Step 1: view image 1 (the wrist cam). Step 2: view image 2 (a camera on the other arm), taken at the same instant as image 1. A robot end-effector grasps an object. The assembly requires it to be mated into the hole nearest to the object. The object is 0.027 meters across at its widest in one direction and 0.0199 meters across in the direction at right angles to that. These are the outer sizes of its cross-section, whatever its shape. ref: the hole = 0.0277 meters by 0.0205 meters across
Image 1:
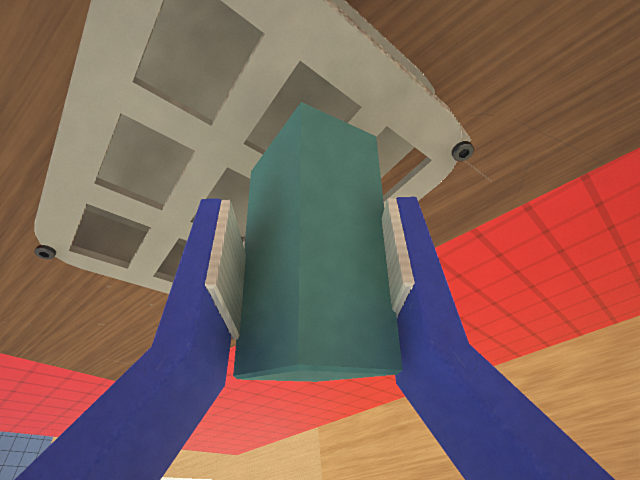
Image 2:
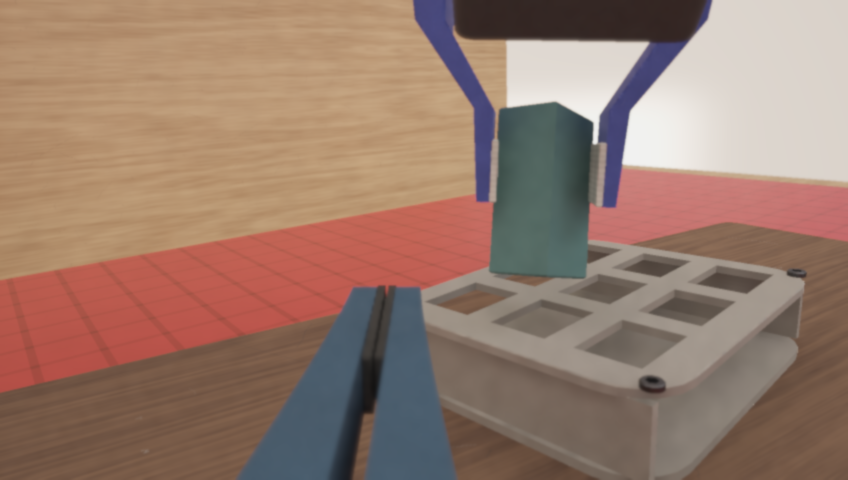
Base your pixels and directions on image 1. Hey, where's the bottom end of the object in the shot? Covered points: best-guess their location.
[309, 152]
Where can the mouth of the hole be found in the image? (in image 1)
[300, 126]
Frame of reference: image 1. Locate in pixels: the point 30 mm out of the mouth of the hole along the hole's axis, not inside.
[308, 197]
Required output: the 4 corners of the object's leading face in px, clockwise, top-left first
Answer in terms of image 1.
[302, 103], [371, 134], [314, 188], [254, 168]
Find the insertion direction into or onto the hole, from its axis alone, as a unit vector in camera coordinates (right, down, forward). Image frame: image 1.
[-0.07, -0.73, 0.68]
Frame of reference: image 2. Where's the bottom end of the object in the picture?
[538, 276]
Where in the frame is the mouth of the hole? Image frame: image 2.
[542, 317]
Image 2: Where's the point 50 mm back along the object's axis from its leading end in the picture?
[547, 119]
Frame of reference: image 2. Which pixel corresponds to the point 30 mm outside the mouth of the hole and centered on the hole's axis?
[542, 226]
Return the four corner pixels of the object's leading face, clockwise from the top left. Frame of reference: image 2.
[491, 273], [532, 275], [583, 279], [545, 277]
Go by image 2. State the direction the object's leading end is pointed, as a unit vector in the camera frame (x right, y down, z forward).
[-0.07, 1.00, -0.04]
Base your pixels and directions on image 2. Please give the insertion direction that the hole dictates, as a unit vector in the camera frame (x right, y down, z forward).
[0.05, 0.97, 0.24]
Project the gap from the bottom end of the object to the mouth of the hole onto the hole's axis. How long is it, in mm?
14 mm
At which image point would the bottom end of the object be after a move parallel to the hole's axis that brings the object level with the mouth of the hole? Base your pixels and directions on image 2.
[538, 317]
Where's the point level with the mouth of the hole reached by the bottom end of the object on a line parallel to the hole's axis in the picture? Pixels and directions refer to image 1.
[305, 124]
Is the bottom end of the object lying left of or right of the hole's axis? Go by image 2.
left
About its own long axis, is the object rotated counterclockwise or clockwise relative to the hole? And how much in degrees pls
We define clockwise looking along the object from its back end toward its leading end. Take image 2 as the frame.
counterclockwise, 7.0°
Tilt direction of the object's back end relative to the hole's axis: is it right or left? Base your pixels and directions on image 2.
right
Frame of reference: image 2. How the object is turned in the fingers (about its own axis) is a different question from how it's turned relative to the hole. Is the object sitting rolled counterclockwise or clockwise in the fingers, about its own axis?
clockwise
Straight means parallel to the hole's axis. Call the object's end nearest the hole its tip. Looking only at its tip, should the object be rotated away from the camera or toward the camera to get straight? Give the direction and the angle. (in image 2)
Away from the camera, 16.9°
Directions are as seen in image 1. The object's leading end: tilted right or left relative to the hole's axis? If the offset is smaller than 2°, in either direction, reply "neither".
right
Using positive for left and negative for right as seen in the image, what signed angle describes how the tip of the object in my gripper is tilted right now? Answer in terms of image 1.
-5.2°
